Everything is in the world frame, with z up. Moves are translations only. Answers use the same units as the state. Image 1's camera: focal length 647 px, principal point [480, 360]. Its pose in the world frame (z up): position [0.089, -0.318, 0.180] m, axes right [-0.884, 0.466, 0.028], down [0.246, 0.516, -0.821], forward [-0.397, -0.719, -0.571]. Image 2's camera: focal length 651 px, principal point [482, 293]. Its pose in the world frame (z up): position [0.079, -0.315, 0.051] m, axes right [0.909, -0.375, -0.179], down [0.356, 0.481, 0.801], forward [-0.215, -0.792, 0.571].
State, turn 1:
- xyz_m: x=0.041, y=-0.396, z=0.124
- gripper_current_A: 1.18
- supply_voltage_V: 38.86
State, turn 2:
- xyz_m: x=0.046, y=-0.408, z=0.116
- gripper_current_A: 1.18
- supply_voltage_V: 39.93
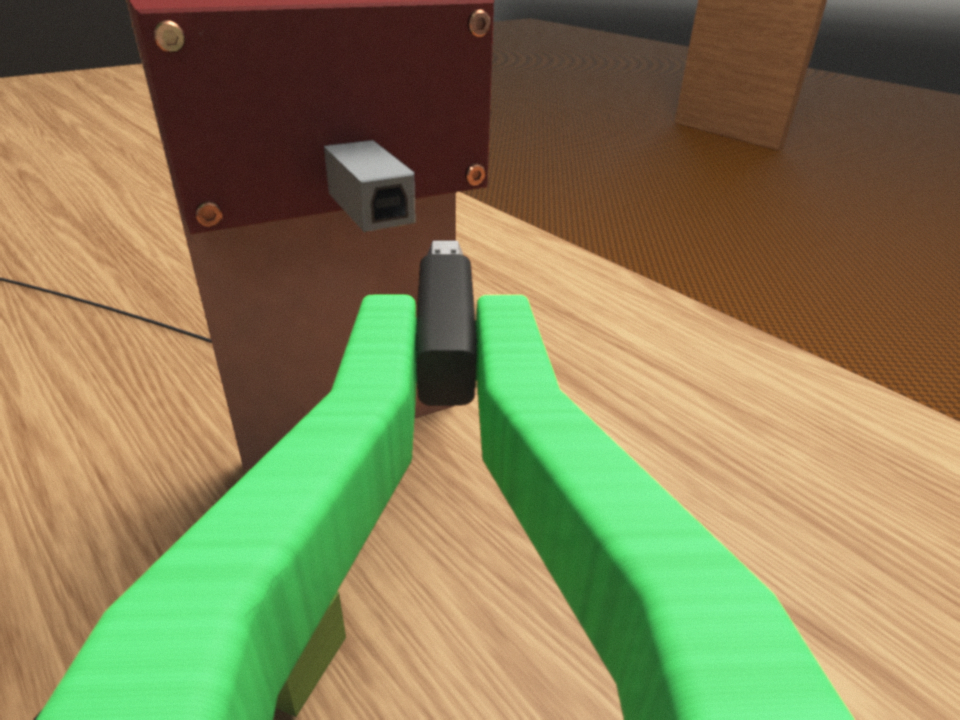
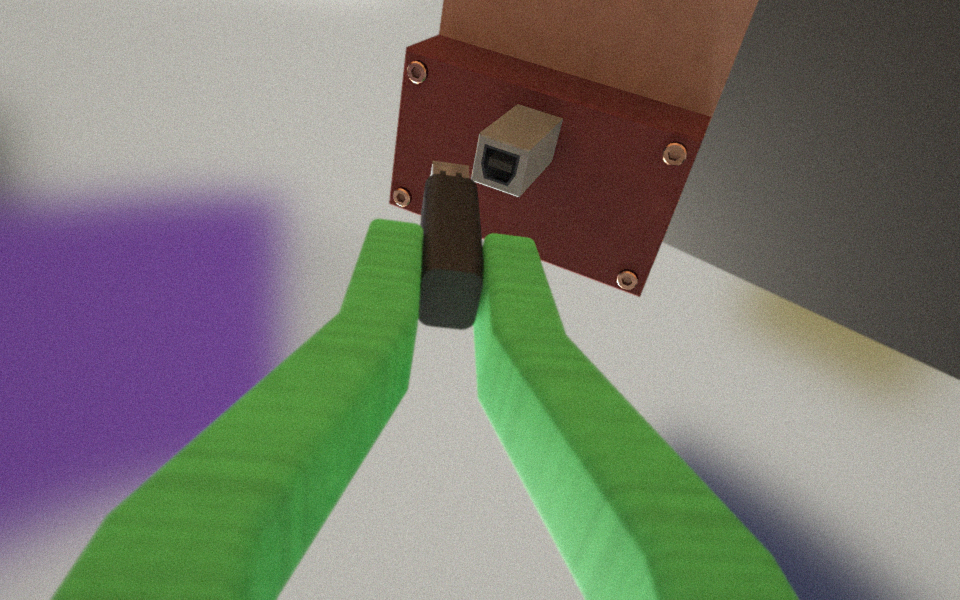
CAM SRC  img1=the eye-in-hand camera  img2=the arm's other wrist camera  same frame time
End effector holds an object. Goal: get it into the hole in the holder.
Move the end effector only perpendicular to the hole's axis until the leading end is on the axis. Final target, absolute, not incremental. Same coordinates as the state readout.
x=0.050, y=-0.408, z=0.120

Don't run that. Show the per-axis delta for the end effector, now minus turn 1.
x=0.005, y=-0.012, z=-0.008
